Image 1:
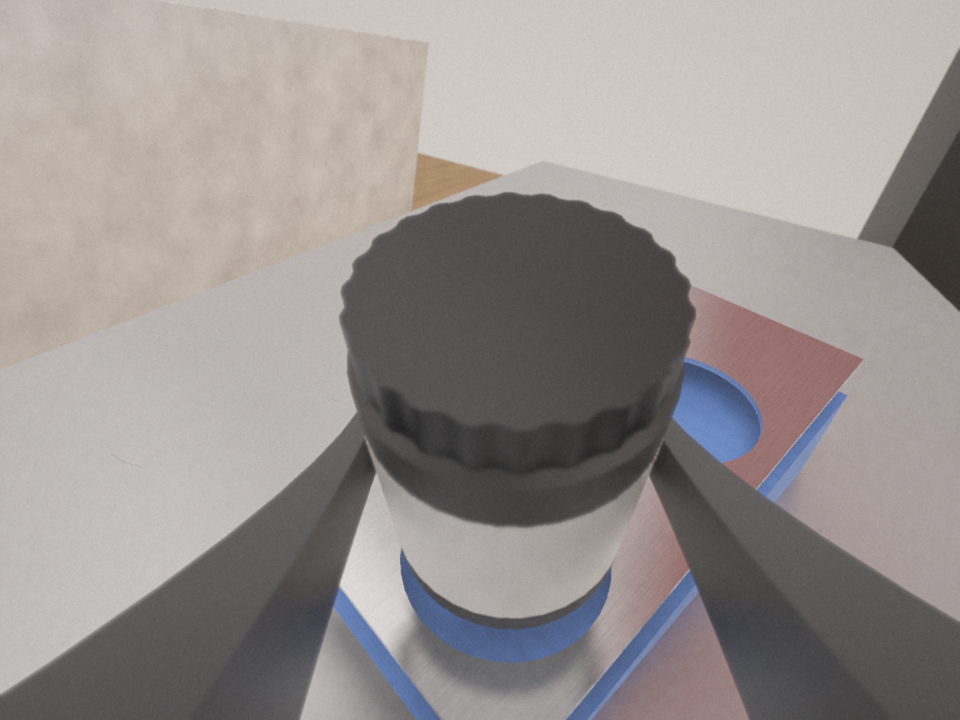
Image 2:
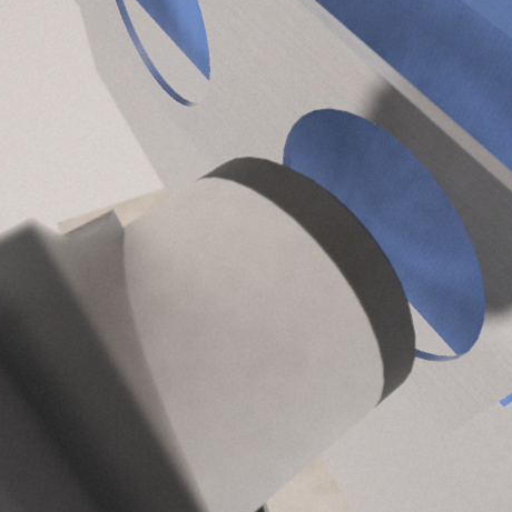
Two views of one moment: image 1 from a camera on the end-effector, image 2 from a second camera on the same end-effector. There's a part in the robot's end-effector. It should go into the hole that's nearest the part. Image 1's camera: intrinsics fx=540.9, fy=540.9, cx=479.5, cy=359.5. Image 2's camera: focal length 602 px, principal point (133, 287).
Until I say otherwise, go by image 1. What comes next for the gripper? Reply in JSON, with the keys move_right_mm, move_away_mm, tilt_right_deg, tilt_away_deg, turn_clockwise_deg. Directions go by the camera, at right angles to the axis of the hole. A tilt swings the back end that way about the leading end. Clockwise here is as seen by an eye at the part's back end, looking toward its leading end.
{"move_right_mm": 0.1, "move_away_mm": -0.7, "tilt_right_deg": 1, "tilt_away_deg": 9, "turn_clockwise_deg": 0}
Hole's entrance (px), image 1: (505, 551)
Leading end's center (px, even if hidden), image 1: (508, 515)
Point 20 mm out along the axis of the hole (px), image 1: (508, 513)
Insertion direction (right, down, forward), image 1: [-0.01, 0.78, 0.63]
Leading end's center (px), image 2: (301, 275)
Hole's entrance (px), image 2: (366, 239)
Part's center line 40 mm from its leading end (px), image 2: (168, 374)
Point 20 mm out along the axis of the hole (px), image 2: (296, 280)
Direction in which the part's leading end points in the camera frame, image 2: [0.80, -0.54, 0.27]
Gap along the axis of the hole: 18 mm
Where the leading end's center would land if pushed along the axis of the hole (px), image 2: (364, 239)
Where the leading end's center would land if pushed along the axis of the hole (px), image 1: (505, 549)
